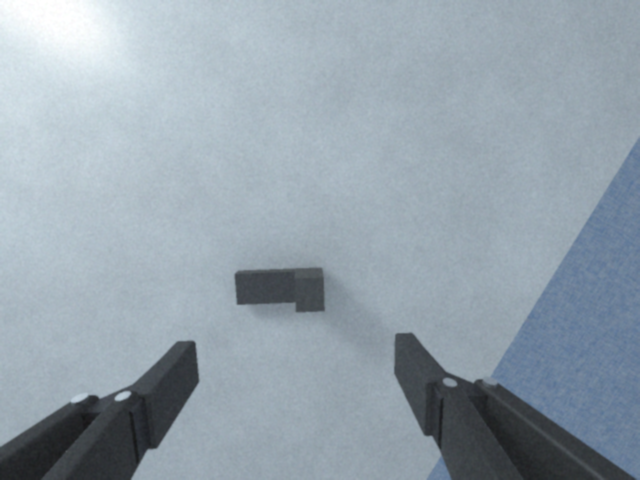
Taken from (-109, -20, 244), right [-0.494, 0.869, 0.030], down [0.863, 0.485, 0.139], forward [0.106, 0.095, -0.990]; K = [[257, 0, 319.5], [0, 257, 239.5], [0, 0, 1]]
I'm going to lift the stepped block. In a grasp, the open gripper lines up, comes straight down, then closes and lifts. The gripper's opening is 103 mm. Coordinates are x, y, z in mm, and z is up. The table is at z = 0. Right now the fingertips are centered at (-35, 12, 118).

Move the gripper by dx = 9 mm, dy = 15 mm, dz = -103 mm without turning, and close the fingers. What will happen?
It's held firmly, and lifts cleanly.

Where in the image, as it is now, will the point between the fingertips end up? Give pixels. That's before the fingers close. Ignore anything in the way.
(312, 307)
